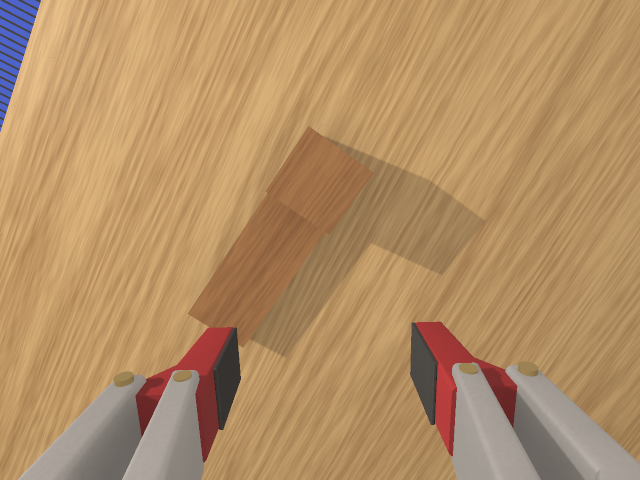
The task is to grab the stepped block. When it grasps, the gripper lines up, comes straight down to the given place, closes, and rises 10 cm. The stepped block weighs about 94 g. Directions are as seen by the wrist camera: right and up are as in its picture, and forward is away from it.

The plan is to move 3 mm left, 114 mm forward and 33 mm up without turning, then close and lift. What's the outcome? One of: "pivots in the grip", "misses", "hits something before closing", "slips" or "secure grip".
misses
